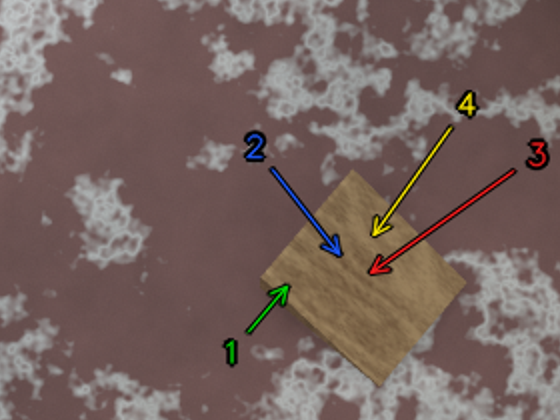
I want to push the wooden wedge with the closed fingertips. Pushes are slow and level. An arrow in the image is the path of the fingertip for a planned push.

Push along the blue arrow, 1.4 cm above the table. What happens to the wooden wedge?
It slides along with almost no turn.
